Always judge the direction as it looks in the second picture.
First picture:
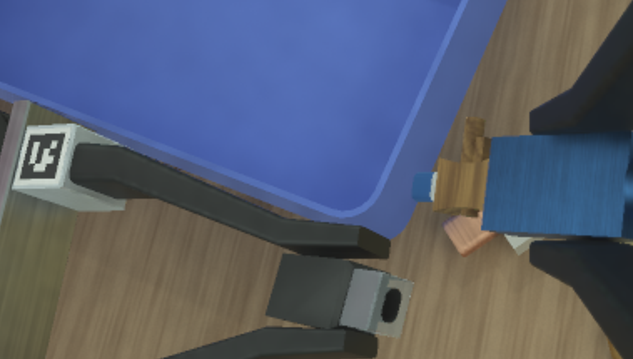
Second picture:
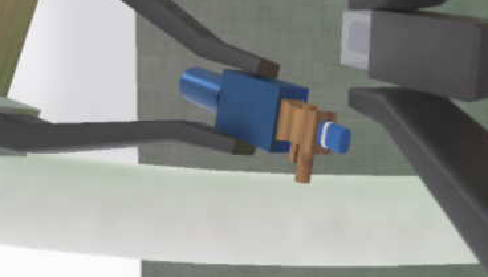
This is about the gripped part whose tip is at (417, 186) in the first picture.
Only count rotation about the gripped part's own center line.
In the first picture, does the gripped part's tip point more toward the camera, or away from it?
away
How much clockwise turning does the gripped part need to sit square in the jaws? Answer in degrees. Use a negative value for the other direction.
9.7
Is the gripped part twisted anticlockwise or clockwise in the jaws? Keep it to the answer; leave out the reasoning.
anticlockwise
